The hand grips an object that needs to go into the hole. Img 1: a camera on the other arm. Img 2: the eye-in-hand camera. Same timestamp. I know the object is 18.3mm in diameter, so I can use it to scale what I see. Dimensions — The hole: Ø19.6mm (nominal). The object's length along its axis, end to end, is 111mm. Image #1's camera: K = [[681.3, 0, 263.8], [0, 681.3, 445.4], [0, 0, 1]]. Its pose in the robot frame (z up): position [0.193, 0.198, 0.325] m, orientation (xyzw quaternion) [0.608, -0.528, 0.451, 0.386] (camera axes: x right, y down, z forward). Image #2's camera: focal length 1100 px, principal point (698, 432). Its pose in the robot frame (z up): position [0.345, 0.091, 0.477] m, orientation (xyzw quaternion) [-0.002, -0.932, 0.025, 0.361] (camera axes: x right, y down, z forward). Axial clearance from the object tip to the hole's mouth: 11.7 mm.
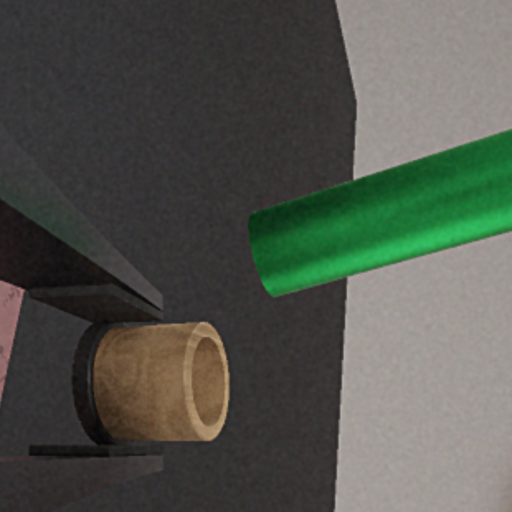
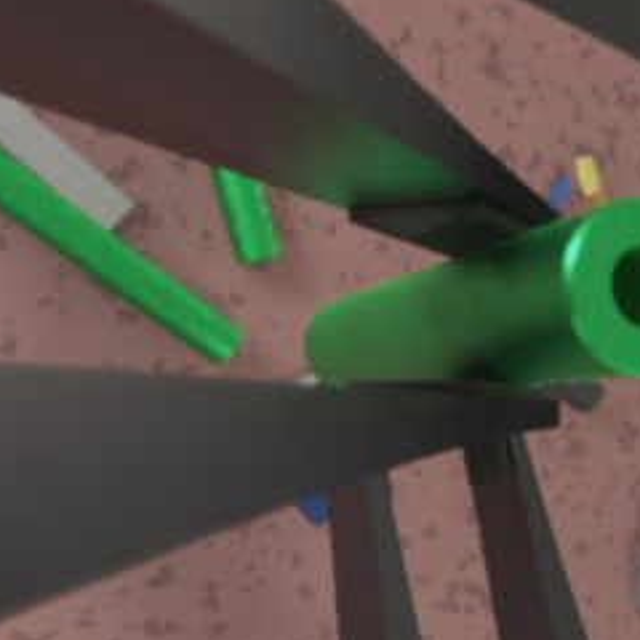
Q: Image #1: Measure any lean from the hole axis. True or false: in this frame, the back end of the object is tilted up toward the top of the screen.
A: True
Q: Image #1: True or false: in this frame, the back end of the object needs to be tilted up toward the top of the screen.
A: False
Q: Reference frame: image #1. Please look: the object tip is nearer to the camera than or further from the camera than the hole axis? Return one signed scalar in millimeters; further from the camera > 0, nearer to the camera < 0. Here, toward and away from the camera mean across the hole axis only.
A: 8.1
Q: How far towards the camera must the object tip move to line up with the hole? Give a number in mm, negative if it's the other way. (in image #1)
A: 8.1
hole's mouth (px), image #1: (209, 382)
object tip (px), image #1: (264, 255)
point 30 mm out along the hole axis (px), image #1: (346, 378)
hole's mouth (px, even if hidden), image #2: (452, 355)
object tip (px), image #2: (354, 346)
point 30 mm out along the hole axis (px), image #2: (532, 340)
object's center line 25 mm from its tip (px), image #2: (394, 338)
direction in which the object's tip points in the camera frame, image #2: [-0.53, -0.01, 0.85]
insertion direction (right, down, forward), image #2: [-0.68, 0.05, 0.73]
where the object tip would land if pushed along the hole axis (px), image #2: (327, 352)
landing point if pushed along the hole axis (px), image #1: (214, 259)
